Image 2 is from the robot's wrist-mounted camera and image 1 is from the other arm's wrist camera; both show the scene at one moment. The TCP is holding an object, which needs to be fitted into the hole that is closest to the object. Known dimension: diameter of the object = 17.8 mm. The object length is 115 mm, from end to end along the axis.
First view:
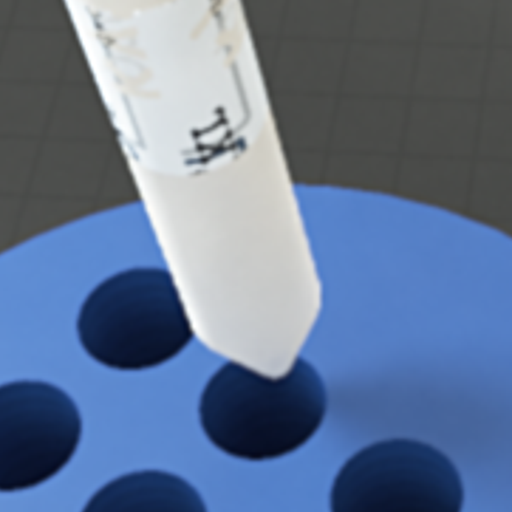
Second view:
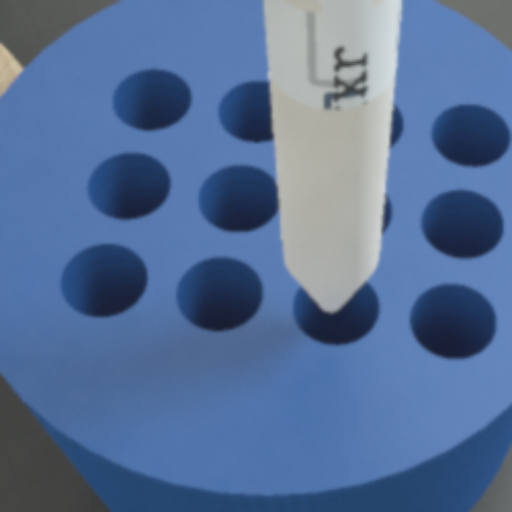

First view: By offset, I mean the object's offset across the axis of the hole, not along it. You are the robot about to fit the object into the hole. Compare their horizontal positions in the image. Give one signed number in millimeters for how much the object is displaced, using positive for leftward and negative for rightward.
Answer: -3.2 mm
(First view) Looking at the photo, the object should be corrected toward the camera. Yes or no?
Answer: Yes
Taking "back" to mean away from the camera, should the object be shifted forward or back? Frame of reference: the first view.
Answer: forward
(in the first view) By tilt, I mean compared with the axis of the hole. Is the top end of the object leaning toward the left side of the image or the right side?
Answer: Left side
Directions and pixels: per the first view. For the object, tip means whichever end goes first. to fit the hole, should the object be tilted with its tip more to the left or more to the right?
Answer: left
